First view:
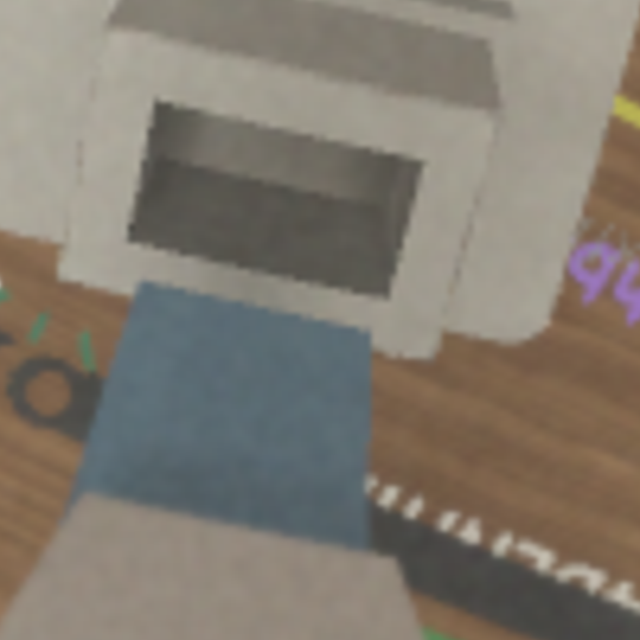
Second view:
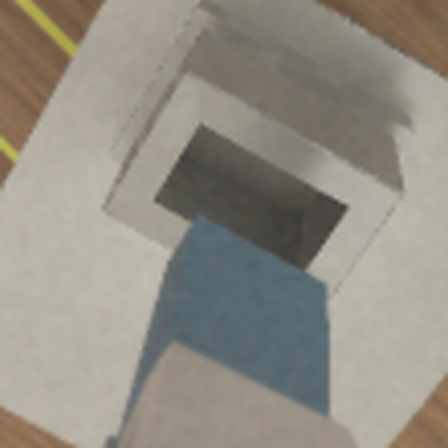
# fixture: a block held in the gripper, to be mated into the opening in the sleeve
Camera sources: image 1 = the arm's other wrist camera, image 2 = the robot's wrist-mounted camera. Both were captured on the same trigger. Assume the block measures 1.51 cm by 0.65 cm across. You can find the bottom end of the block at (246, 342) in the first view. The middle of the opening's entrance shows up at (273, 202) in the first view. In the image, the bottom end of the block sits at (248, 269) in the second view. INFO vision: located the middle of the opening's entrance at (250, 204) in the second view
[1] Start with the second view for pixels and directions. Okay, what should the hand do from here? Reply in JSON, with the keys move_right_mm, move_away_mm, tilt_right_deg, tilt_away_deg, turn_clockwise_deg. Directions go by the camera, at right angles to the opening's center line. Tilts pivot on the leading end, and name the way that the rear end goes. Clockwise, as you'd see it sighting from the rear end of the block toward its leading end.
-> {"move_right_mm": -0.8, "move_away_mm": 1.6, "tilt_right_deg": 0, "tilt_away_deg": 0, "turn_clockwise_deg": 0}
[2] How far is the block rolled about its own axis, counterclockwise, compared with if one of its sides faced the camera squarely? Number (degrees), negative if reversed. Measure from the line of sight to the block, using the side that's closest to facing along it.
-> -23
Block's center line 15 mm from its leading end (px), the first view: (225, 465)
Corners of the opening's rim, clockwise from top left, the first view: (154, 99), (425, 160), (388, 300), (126, 241)
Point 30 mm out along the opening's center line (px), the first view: (240, 400)
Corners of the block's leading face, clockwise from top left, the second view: (202, 221), (315, 282), (292, 315), (180, 256)
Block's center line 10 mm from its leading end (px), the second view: (241, 318)
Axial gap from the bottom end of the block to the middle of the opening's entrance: 19.4 mm
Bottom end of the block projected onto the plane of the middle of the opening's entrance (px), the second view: (258, 193)
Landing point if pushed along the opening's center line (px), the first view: (267, 223)
